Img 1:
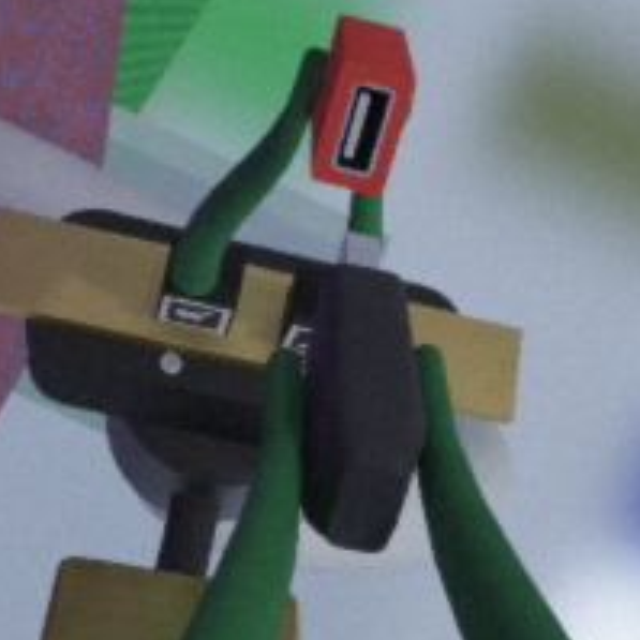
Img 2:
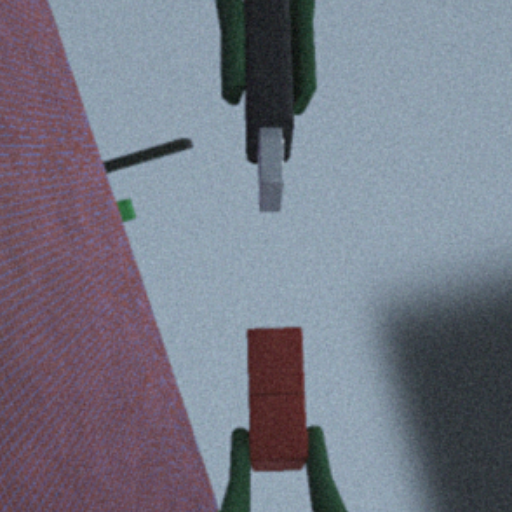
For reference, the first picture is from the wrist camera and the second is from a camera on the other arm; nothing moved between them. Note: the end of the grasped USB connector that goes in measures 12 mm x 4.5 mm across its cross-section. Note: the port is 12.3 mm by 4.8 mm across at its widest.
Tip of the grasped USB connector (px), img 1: [350, 276]
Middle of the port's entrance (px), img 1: [362, 129]
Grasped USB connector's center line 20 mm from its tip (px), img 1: [355, 357]
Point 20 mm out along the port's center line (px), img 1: [368, 183]
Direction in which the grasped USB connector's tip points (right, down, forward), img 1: [-0.02, -0.46, 0.89]
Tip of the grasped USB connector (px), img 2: [271, 198]
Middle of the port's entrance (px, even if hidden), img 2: [273, 342]
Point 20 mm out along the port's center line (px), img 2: [270, 252]
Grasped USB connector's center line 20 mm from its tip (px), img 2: [268, 110]
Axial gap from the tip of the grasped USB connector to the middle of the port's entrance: 26.9 mm
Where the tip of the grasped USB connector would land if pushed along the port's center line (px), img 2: [275, 326]
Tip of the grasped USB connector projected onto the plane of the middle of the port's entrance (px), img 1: [345, 194]

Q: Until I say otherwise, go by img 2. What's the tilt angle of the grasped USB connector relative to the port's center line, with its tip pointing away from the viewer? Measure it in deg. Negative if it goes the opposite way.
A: 0.0

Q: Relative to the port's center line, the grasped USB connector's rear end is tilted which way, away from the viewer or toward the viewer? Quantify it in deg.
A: 0.0 deg

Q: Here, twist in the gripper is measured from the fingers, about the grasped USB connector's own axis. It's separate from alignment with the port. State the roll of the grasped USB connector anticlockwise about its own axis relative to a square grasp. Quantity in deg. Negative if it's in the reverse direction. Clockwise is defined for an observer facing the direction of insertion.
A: -13.9

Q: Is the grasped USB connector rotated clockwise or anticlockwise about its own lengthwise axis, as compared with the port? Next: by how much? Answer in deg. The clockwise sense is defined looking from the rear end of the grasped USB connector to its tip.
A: 2.2 deg anticlockwise

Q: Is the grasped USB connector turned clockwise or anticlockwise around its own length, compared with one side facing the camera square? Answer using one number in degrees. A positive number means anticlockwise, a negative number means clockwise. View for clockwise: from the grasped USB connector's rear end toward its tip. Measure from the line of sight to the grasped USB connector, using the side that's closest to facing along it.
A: 3.7

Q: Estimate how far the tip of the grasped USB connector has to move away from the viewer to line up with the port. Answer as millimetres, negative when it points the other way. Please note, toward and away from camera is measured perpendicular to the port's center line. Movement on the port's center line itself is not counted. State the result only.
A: 10.0
